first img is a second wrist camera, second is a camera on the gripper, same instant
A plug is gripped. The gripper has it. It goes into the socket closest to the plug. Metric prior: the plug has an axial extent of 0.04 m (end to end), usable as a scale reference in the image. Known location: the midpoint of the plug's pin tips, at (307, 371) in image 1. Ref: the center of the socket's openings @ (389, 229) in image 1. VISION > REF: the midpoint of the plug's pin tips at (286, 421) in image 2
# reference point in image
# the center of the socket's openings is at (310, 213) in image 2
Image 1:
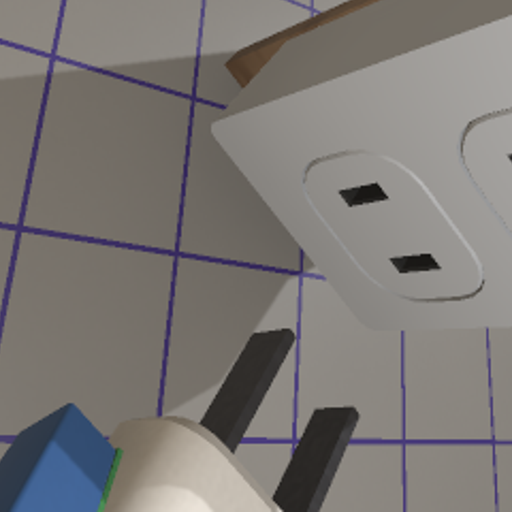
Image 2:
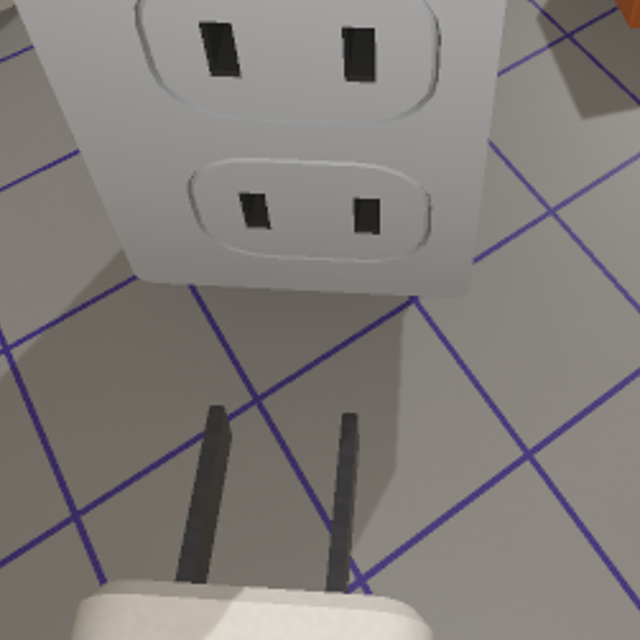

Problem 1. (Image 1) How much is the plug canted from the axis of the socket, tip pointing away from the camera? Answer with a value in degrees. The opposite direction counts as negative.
4
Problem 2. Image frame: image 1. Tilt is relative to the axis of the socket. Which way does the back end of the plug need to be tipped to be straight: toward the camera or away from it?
The back end needs to be tipped away from the camera.
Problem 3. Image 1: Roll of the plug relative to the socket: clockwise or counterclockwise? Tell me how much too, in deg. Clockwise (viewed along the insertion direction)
0 degrees
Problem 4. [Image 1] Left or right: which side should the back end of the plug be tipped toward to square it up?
Left
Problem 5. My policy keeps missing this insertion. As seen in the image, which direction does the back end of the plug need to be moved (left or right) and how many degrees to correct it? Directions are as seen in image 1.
Left, 3 degrees
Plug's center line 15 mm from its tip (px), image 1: (245, 493)
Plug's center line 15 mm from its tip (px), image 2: (262, 593)
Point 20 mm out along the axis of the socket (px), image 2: (288, 390)
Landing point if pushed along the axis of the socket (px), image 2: (311, 214)
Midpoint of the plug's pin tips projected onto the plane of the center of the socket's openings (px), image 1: (388, 230)
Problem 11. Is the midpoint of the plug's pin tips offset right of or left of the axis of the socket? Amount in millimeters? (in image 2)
Right, 0.1 mm
